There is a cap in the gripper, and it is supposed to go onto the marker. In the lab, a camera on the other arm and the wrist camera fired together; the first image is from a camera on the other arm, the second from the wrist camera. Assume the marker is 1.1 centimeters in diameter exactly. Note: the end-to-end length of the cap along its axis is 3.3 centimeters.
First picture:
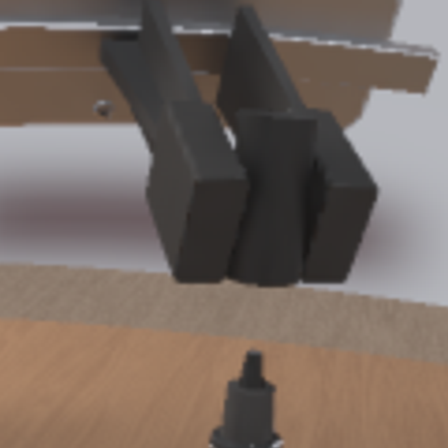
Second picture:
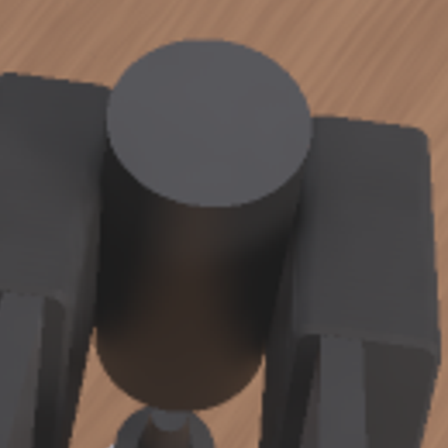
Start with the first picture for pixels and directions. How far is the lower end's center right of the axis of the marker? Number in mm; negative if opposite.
0.0
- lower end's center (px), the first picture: (261, 278)
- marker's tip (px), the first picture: (254, 352)
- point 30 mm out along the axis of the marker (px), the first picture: (268, 206)
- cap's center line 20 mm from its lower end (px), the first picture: (271, 179)
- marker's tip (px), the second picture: (169, 415)
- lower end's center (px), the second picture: (180, 336)
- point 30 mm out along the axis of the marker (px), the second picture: (191, 250)
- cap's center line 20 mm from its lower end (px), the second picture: (196, 214)
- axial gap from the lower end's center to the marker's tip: 15.5 mm
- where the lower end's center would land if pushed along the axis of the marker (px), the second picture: (169, 415)
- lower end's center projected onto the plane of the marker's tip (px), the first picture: (254, 352)
